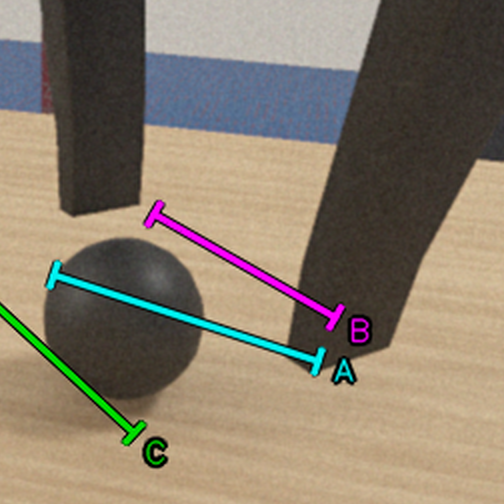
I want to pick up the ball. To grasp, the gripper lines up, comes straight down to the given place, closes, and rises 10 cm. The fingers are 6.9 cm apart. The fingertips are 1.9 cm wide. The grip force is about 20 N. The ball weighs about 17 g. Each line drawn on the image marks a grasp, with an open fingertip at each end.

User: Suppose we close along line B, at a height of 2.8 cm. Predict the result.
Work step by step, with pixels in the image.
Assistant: Open fingertips: (154, 214) and (335, 317)
Way in: clear.
Between the pads: nothing. They close 0.6 cm to the side of it.
Answer: The fingers miss it, and close on air.
